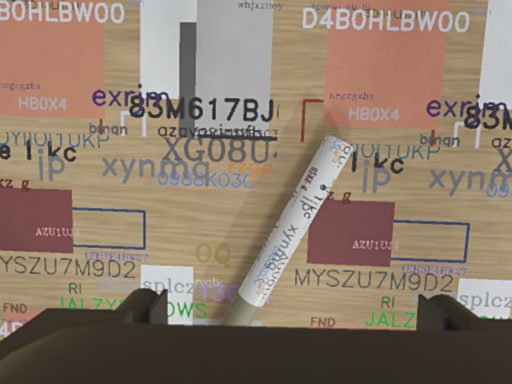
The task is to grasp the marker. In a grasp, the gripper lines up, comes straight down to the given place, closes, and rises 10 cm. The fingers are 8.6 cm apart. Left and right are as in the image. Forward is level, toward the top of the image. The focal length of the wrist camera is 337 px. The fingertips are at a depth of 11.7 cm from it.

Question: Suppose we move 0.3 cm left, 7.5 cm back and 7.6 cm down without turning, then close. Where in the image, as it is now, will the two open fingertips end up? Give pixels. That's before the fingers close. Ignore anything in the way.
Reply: [203, 372] and [347, 376]

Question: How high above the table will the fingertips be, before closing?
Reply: 0.4 cm

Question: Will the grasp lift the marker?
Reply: No
